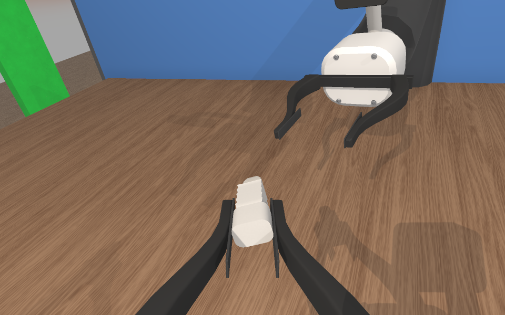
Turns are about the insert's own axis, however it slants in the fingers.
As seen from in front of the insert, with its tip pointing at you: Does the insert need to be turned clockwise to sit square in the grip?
No
